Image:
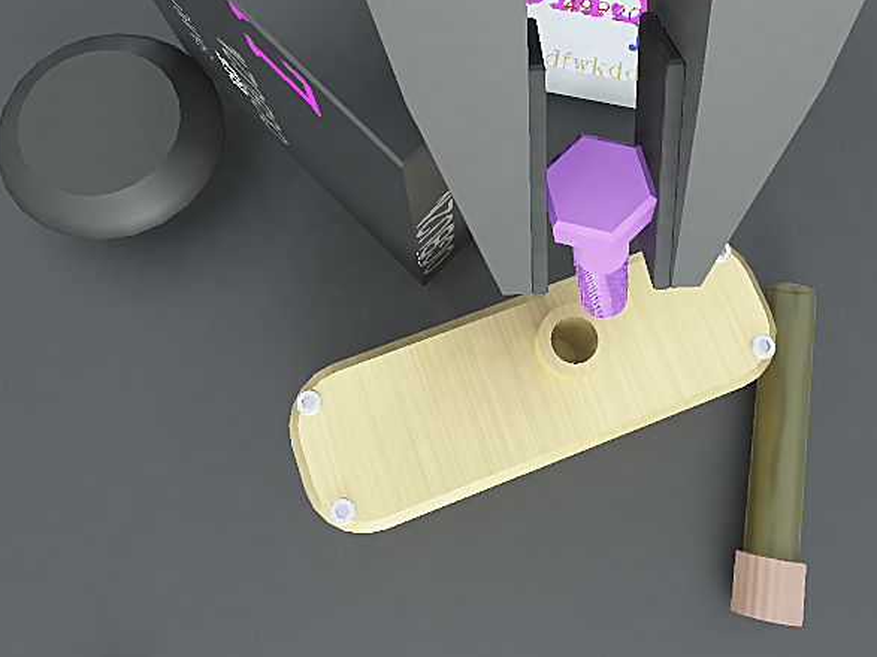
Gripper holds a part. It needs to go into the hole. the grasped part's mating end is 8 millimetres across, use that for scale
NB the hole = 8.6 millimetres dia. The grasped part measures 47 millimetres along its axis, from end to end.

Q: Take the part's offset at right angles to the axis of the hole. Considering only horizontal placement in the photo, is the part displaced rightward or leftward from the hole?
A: It's displaced rightward.
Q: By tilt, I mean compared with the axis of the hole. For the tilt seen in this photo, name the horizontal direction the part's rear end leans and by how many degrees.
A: Left, 10.6°
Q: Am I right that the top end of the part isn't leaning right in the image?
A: Yes
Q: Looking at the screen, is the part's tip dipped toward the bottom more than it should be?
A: Yes
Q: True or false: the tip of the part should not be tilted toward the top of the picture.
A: False
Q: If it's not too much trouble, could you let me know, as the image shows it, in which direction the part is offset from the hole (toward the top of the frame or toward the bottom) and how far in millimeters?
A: Toward the top of the frame, 5.5 mm
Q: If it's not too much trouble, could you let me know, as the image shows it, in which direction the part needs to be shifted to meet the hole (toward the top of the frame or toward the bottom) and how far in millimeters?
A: Toward the bottom of the frame, 5.5 mm
